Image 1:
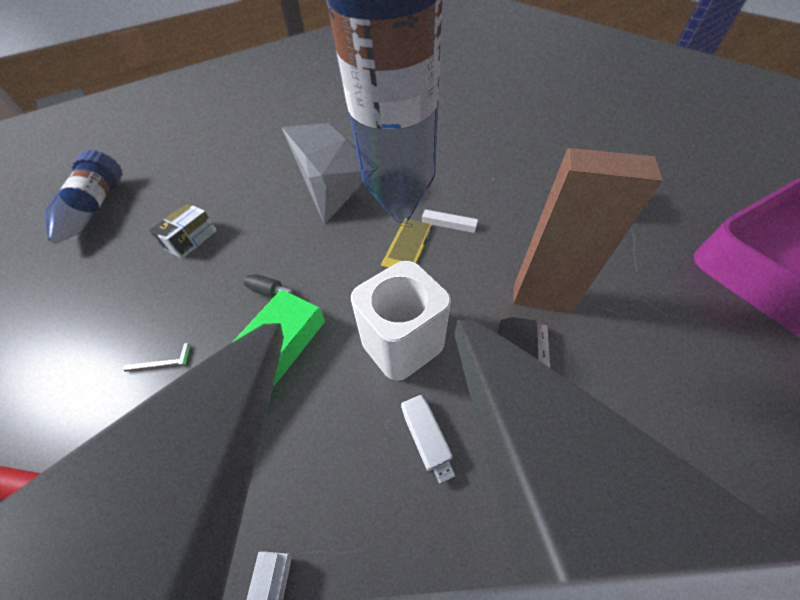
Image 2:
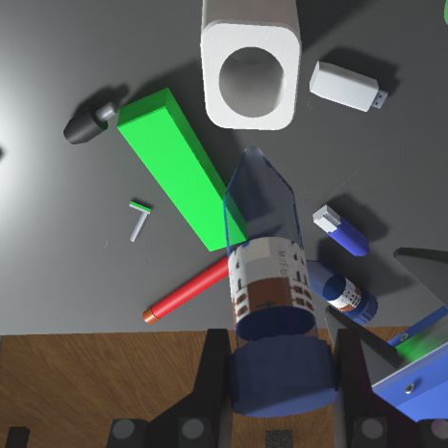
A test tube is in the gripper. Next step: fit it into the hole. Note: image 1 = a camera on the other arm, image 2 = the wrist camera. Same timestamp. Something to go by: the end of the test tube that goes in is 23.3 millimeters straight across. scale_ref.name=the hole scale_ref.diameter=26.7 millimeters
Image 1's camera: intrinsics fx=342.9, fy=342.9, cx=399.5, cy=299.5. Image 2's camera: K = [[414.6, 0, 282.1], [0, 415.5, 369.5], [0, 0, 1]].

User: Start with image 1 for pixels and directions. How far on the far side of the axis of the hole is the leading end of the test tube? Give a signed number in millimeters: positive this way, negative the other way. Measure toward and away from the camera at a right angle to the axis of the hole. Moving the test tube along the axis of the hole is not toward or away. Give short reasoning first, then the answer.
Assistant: Image 1: tip at [402, 217], hole at [399, 298]
Image 2: tip at [252, 153], hole at [252, 84]
Let g be the gap along the axis, d the offset away from image 1's camera, and s the offset to the right in image 1
s ≈ 2.5 mm
In image 1 it looks 29.6 mm out along the axis: 0.59 g + 0.81 d - 0.01 s = 29.6
In image 2 it looks 19.2 mm out along the axis: 0.49 g - 0.55 d - 0.68 s = 19.2
Solving: g = 46.1 mm, d = 3.0 mm
=> 3.0
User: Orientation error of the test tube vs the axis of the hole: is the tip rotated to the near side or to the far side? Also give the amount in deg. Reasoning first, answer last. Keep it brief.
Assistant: Tip at [402, 217]
50 mm back along its center line: [390, 73]
If it were straight, that would be at [397, 61]
The difference has a component of 10.2 px to the near side
At about 1.71 px/mm, that's 10.2 / 1.71 = 6.0 mm
Its back end leans asin(6.0 / 50) = 7° that way, so its tip points to the far side
=> Far side, 7°
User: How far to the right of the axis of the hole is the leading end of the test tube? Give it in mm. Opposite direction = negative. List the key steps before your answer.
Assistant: Tip at [402, 217], hole at [399, 298]
Gap along the axis ≈ 46.1 mm
Pushed straight in, it lands at [404, 292]
Its miss has a component of 5.2 px right
Scale that way ≈ 2.11 px/mm
Offset = 5.2 / 2.11 = 2.5 mm
=> 2.5
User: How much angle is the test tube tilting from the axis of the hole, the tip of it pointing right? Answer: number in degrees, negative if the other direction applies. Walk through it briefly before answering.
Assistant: Tip at [402, 217]
50 mm back along its center line: [390, 73]
If it were straight, that would be at [397, 61]
The difference has a component of 7.0 px left
At about 4.1 px/mm, that's 7.0 / 4.1 = 1.7 mm
Its back end leans asin(1.7 / 50) = 2° that way, so its tip points right
=> 2
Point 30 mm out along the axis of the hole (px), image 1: [397, 254]
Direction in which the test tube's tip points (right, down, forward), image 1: [0.06, 0.48, 0.88]
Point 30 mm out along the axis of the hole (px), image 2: [254, 133]
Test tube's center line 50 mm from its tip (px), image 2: [269, 279]
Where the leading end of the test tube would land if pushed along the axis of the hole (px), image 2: [249, 73]
